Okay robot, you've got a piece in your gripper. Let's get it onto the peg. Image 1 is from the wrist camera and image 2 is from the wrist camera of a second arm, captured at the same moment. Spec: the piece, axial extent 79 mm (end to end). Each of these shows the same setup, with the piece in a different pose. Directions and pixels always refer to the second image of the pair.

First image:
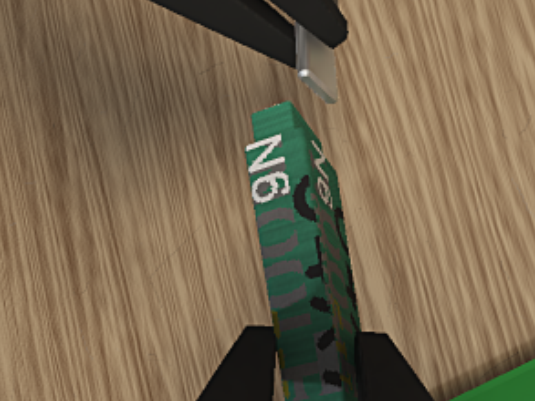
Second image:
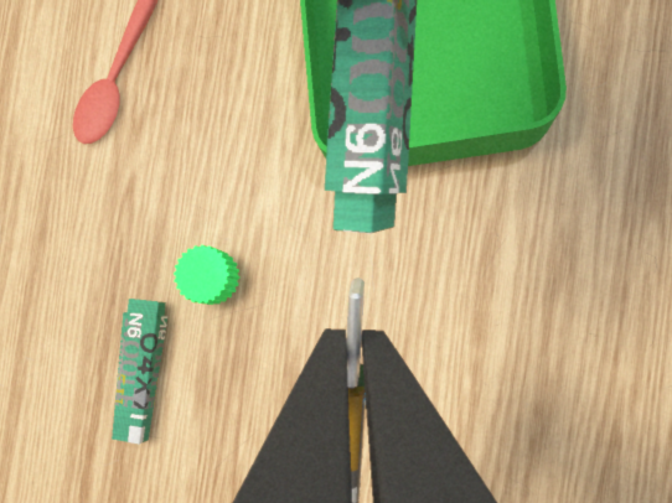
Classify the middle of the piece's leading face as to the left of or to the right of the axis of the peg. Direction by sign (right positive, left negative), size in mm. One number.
+1

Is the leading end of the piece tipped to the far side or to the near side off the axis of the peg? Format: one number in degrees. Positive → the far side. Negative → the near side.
-9

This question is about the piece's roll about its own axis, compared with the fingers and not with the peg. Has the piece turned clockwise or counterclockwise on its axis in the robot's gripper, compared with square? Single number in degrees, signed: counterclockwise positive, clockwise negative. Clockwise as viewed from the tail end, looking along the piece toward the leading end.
+24

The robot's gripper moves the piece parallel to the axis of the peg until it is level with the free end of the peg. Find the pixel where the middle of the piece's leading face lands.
(361, 301)

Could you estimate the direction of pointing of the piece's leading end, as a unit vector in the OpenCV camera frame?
[-0.04, 0.97, 0.22]

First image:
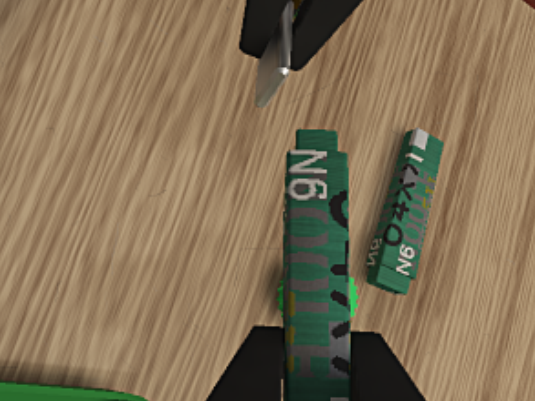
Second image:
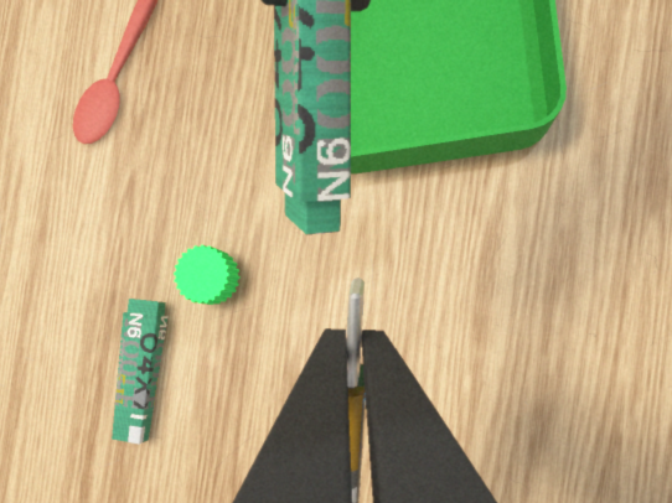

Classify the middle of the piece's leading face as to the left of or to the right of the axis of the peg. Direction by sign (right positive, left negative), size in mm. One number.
-12

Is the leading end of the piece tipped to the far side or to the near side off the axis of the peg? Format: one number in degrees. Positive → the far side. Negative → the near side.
+1

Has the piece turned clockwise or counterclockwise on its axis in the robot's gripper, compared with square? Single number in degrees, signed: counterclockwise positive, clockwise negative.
0

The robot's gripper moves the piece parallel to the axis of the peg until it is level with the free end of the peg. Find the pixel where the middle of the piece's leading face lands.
(310, 281)

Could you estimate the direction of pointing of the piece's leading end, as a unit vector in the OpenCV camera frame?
[0.00, 0.92, 0.40]

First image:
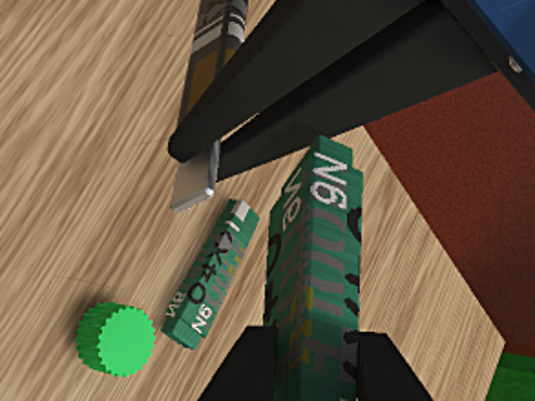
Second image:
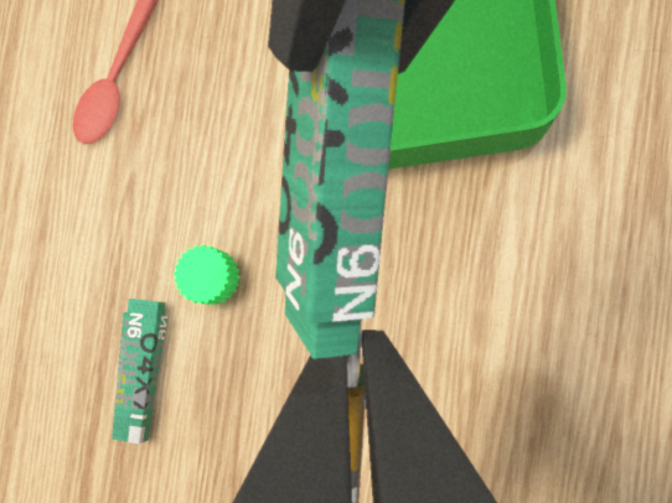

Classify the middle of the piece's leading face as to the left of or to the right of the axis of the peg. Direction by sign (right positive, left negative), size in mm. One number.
-8

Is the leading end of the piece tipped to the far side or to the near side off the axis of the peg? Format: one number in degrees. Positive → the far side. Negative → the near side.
+2

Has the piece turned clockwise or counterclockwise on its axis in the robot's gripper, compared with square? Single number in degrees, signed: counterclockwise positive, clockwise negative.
-24

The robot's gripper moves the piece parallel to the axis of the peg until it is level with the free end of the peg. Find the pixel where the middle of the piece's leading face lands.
(318, 343)

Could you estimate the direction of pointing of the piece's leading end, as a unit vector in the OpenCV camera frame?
[-0.07, 0.91, 0.40]

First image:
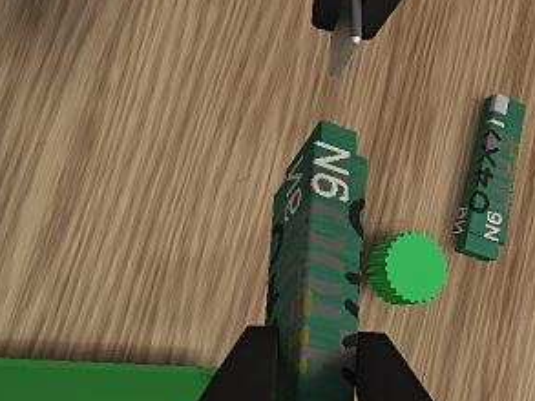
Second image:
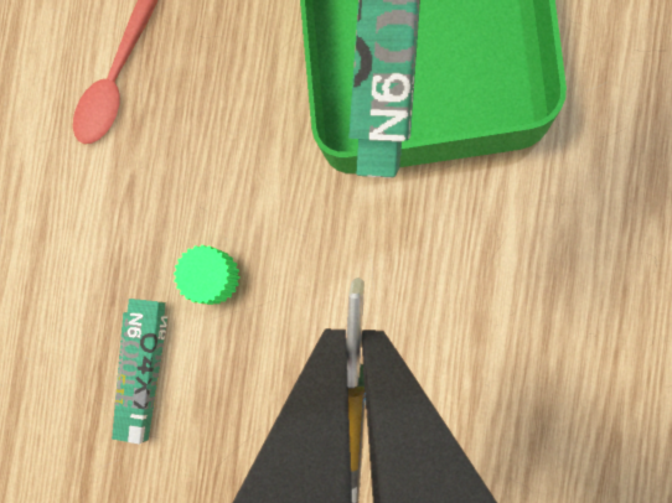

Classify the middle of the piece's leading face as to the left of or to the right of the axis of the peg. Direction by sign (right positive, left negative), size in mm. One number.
+4

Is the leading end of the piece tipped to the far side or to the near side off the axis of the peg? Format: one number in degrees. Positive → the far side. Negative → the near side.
-1

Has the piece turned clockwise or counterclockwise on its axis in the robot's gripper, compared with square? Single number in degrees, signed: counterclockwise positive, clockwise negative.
-22

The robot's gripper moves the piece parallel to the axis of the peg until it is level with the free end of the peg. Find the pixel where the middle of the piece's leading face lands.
(372, 281)

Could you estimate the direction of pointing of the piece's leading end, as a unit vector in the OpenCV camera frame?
[-0.03, 0.94, 0.35]

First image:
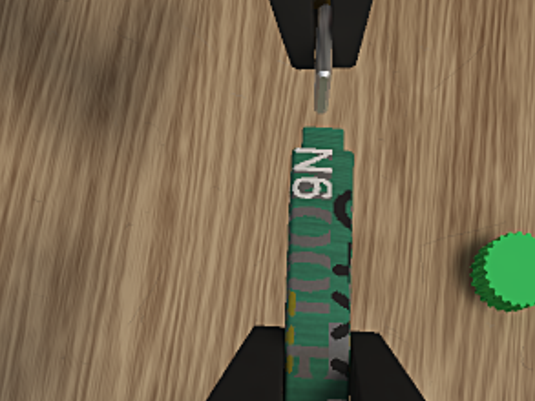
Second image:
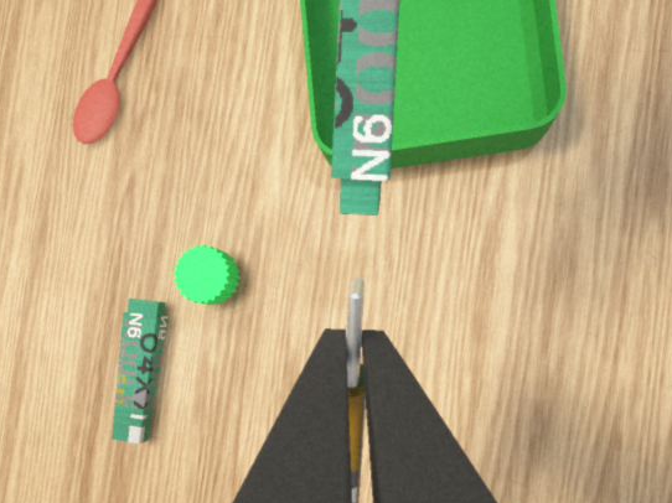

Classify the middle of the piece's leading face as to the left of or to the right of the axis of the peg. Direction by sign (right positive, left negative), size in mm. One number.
0

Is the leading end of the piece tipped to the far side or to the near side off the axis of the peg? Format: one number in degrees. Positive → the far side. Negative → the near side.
0

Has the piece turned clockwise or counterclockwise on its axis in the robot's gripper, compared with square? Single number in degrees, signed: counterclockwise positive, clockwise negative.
0

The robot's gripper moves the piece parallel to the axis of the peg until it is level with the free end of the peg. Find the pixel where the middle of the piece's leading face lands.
(357, 285)

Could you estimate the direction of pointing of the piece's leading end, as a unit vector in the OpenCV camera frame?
[-0.02, 0.93, 0.37]
